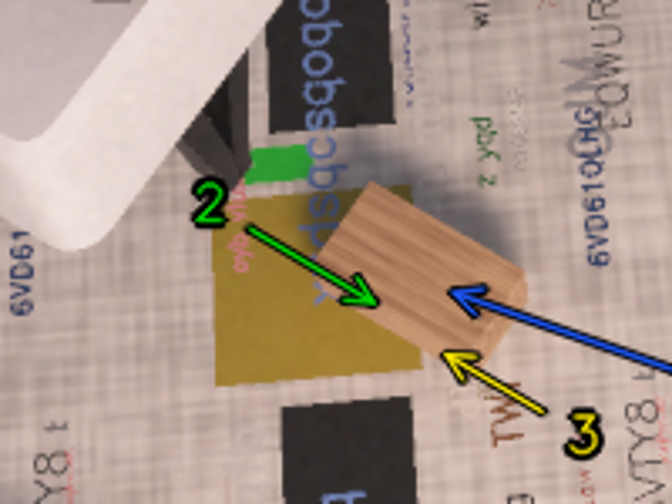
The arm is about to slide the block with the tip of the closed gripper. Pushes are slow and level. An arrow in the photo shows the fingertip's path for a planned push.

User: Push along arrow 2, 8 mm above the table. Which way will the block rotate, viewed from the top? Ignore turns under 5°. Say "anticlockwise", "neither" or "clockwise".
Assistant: anticlockwise
